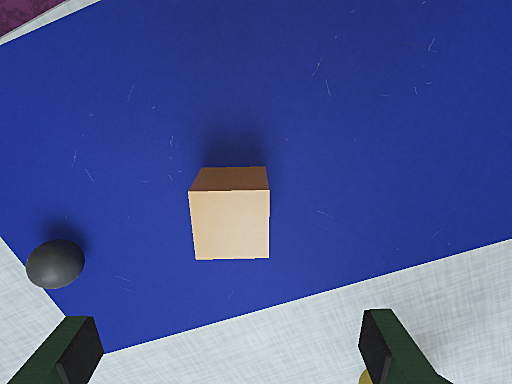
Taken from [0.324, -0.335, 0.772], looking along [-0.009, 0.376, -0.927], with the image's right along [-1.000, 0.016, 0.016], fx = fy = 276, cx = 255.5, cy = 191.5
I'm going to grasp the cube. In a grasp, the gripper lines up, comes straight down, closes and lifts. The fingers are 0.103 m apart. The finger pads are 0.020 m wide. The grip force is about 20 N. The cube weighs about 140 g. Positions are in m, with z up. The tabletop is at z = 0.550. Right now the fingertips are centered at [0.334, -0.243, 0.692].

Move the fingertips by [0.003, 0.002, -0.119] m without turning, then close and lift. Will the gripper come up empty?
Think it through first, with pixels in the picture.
Open fingertips: [172, 208] and [301, 205]
Their height above the table: 0.022 m
Way in: clear.
The fingers overlap it by 0.031 m from their tips.
Width at the pads: 0.053 m
Once gripped, the pads press on it head-on.
Weight: about 140 g
Center of mass: [233, 209], 0.001 m horizontally from the middle of where it's gripped
The pads can hold that.
Answer: No
